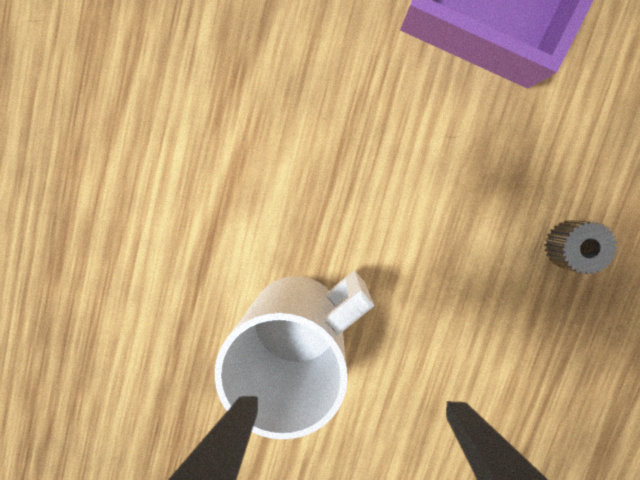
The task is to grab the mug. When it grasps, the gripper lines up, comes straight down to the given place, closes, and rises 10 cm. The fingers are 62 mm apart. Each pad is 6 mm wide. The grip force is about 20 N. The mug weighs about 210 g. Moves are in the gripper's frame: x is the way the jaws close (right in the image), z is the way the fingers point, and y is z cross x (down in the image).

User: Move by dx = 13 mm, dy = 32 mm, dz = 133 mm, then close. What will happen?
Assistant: It's held firmly, and lifts cleanly.
